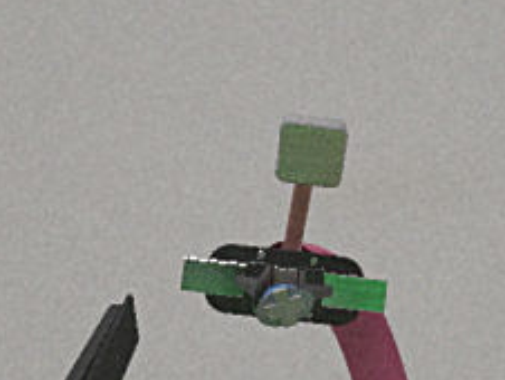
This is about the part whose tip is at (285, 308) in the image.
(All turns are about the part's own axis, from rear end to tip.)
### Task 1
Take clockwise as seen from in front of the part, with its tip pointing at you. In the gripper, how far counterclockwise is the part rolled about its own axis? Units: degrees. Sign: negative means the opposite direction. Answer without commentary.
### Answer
+25.0
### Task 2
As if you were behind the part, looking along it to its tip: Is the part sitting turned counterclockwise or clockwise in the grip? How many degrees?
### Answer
25.0° clockwise
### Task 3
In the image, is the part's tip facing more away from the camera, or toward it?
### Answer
toward
